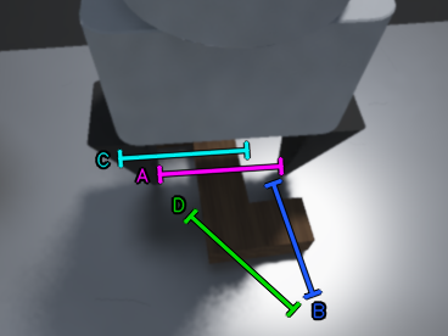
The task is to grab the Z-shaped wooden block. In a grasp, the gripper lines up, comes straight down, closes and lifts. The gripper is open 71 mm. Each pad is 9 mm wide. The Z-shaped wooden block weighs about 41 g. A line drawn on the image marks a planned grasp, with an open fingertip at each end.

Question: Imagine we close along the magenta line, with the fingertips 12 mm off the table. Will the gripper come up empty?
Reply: No.
